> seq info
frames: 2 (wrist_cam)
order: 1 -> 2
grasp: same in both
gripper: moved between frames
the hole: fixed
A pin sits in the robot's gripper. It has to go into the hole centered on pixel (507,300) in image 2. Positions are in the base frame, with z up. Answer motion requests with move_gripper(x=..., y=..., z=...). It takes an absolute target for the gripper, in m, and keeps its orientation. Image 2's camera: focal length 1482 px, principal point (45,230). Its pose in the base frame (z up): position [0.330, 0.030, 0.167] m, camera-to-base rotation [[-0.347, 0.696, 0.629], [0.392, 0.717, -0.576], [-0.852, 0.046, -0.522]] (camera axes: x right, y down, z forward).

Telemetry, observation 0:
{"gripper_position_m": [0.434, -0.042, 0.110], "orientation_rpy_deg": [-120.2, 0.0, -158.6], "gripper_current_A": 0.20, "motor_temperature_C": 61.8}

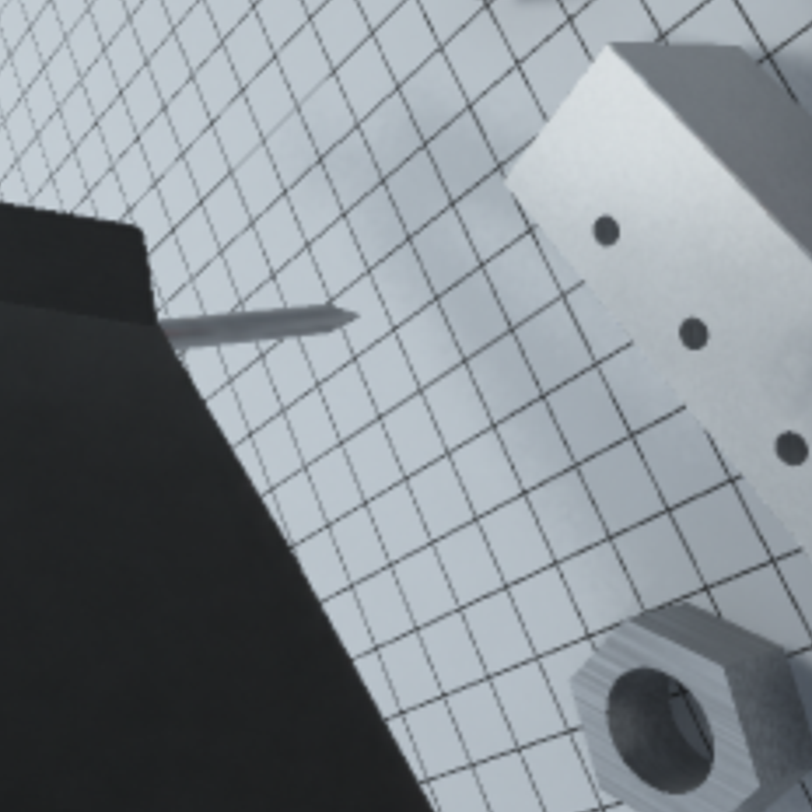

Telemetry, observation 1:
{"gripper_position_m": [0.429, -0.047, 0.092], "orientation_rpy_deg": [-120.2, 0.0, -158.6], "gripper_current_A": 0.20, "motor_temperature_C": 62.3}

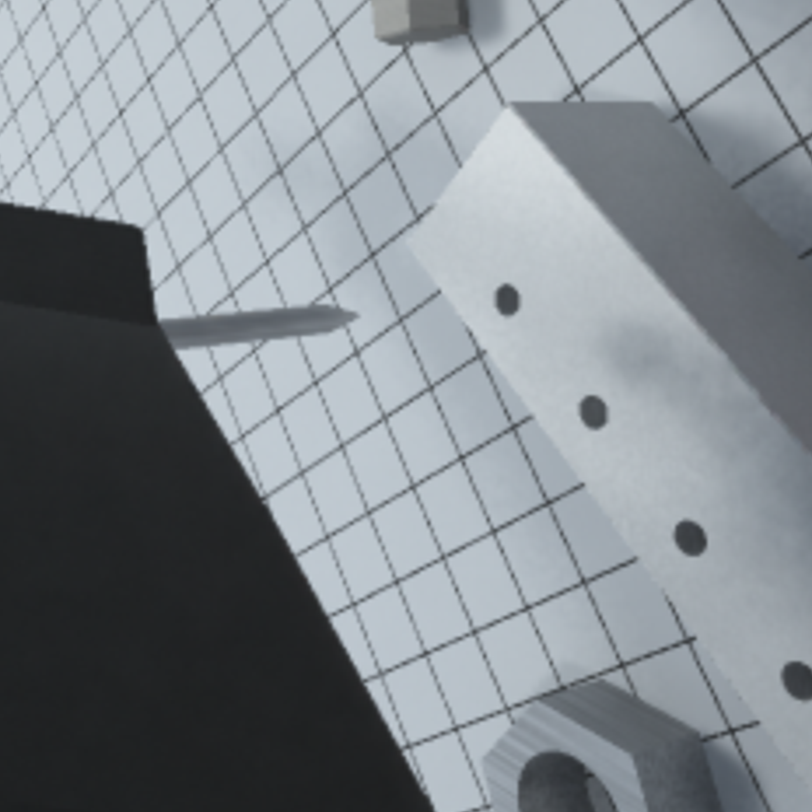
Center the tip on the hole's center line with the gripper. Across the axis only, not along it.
move_gripper(x=0.429, y=-0.047, z=0.092)
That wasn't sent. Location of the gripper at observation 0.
[0.434, -0.042, 0.110]
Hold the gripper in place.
move_gripper(x=0.429, y=-0.047, z=0.092)
